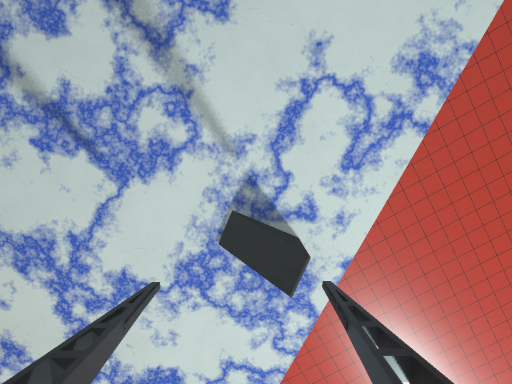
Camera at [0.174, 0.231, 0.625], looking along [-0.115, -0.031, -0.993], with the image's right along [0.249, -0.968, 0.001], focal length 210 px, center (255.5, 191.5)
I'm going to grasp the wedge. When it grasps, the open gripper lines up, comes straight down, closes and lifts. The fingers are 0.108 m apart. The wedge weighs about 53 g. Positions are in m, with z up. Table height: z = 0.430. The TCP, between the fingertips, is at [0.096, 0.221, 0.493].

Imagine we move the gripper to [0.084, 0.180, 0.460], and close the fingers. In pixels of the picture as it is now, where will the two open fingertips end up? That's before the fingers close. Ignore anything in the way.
[224, 287] and [353, 286]

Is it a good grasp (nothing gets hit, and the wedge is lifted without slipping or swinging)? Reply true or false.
false
